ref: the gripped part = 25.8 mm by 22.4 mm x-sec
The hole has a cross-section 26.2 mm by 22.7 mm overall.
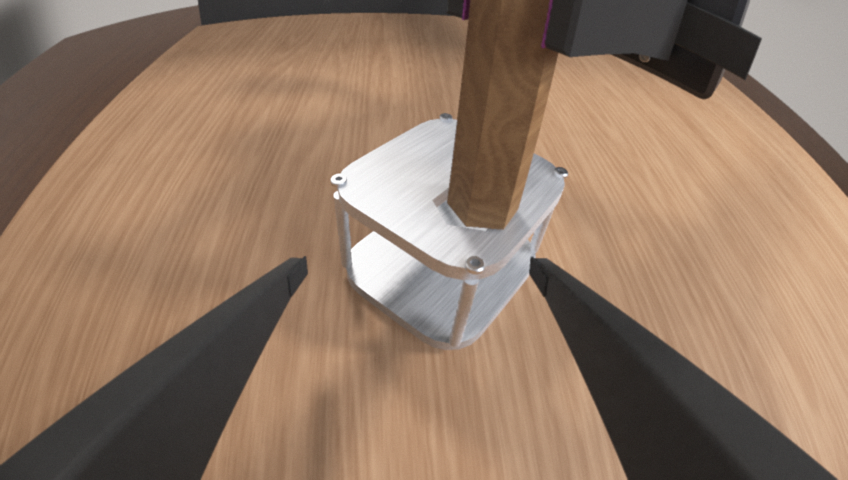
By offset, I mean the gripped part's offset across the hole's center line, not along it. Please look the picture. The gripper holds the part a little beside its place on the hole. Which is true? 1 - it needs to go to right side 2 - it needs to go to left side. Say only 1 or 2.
2
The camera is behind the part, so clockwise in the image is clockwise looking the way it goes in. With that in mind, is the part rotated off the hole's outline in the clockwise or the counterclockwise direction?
It's rotated off in the counterclockwise direction.
